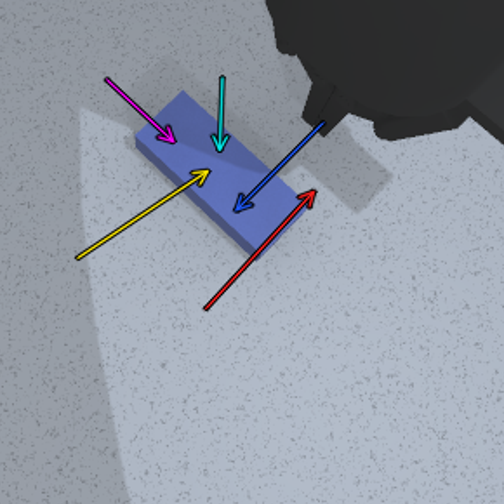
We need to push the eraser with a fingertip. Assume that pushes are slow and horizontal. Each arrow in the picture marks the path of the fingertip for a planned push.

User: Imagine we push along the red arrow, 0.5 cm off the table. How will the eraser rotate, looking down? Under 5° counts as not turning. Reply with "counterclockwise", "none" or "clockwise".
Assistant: counterclockwise
